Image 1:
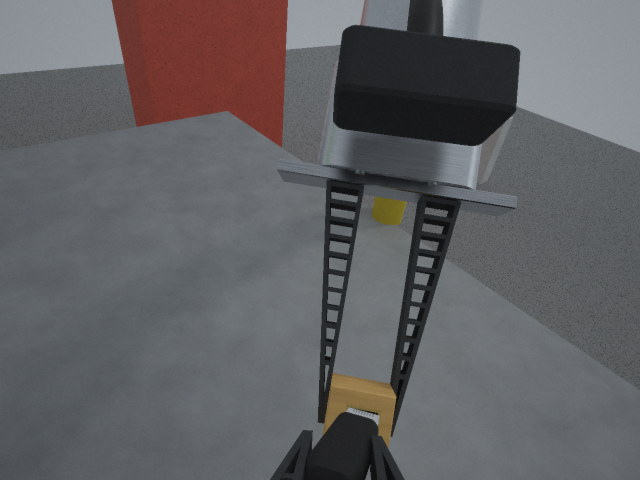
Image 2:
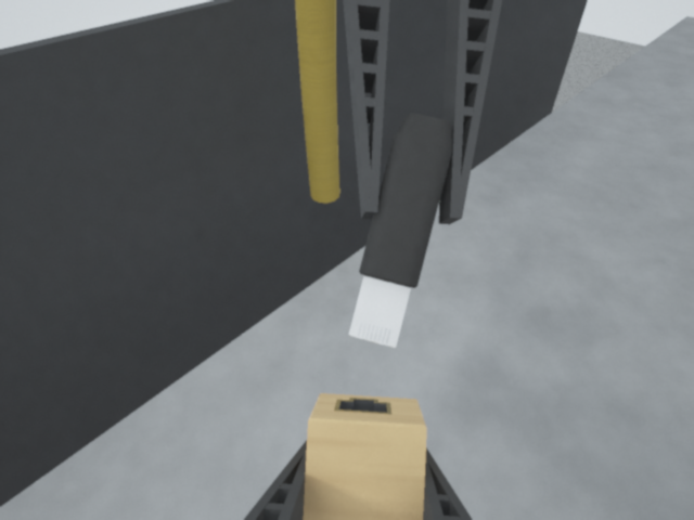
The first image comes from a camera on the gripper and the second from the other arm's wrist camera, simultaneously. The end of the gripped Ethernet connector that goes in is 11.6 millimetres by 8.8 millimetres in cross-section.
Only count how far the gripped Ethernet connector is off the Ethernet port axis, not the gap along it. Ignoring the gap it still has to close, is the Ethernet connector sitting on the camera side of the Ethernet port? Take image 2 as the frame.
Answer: Yes
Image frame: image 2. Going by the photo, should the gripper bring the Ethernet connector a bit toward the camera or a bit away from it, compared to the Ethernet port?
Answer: A bit away from the camera, 5.0 mm.
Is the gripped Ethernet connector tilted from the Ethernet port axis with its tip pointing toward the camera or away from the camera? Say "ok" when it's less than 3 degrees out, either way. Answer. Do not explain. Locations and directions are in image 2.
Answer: ok
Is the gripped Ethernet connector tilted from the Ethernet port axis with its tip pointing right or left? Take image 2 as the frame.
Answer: left
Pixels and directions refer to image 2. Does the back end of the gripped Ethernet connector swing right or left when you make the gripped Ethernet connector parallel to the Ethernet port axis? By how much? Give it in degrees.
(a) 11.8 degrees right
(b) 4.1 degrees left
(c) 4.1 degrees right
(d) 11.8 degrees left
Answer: d
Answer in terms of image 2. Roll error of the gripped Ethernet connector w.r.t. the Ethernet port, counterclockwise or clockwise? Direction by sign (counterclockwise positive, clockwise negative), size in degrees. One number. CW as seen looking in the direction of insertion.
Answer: -1.1
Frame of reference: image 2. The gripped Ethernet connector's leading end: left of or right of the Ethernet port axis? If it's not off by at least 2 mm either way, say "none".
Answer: none
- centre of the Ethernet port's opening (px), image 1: [362, 418]
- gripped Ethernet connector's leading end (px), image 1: [362, 420]
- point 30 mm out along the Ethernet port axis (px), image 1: [366, 448]
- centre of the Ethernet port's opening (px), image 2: [363, 406]
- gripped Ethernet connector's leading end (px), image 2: [372, 339]
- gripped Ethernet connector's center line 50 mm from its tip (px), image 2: [422, 144]
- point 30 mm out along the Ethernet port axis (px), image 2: [368, 290]
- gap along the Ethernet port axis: 18.1 mm
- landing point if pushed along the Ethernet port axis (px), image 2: [368, 413]
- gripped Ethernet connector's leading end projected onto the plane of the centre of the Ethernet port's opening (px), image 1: [360, 406]
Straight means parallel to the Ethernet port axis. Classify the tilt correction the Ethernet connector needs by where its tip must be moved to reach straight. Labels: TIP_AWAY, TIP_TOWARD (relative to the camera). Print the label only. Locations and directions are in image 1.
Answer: TIP_TOWARD
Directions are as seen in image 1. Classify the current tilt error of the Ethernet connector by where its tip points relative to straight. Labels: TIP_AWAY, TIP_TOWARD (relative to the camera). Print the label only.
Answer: TIP_AWAY
